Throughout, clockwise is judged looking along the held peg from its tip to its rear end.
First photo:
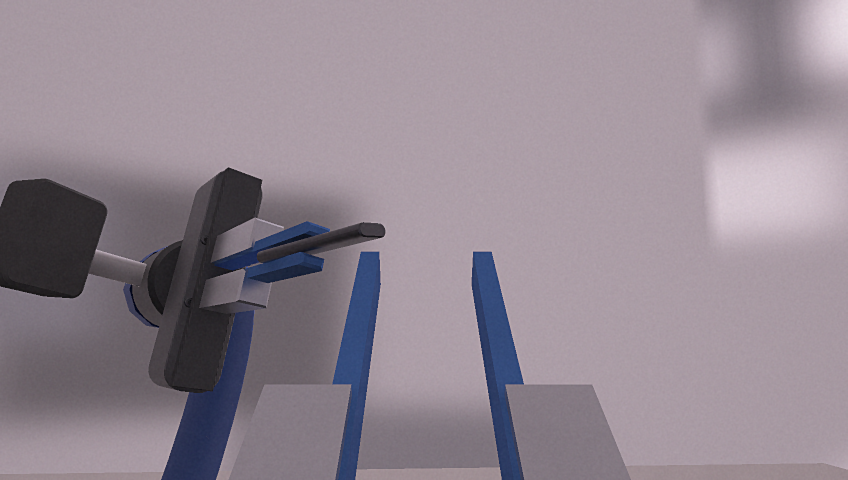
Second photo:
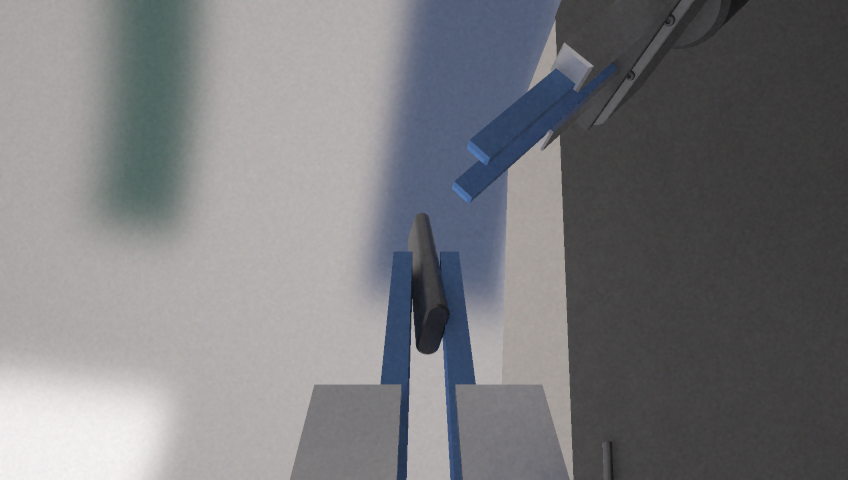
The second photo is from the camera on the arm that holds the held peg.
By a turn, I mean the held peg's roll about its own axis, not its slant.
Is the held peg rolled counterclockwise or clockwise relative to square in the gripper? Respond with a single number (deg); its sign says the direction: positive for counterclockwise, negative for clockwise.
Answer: 16

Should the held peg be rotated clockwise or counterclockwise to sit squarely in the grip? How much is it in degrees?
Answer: 16° clockwise
